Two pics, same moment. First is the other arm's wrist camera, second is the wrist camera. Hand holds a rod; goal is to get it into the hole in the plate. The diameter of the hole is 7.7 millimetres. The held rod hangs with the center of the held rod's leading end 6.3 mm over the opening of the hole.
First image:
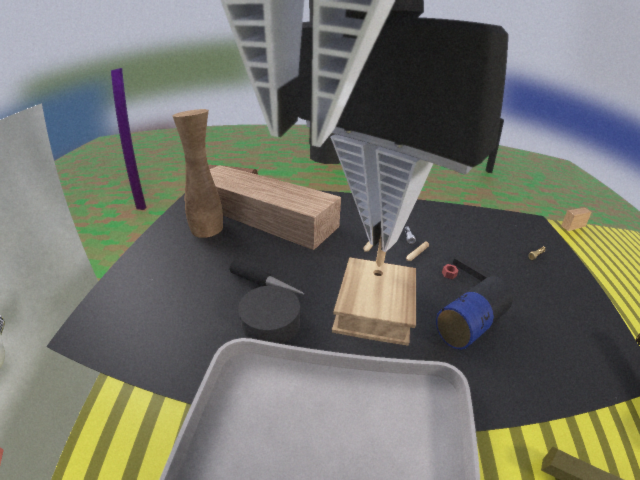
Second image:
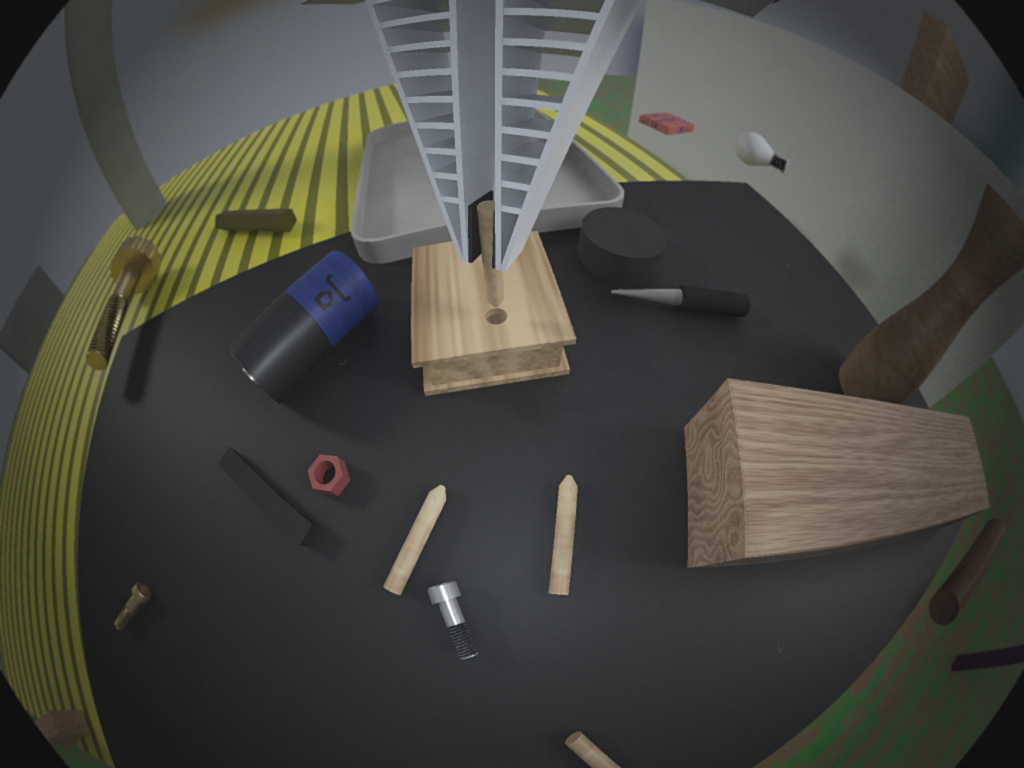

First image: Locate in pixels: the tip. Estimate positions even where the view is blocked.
(379,266)
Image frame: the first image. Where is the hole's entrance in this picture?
(378,272)
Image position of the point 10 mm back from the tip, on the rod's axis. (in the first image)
(381,255)
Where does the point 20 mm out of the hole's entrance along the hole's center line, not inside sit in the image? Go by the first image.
(381,252)
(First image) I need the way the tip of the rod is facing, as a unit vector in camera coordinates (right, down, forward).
[-0.03, 0.83, 0.56]
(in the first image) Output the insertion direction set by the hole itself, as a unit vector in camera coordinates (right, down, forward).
[-0.03, 0.83, 0.55]
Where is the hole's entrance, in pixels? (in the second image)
(496,316)
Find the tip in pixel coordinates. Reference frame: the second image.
(495,305)
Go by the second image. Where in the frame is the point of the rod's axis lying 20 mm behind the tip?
(492,259)
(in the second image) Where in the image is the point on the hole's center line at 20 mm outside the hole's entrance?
(493,273)
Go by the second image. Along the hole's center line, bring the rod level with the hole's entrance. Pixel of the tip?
(496,317)
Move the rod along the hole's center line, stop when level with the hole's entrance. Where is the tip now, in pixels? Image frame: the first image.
(378,272)
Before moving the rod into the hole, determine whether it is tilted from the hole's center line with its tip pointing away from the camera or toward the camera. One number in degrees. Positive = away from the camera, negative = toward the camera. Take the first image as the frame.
0
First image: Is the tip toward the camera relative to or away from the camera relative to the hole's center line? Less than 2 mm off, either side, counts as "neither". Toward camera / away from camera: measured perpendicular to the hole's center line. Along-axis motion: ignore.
neither
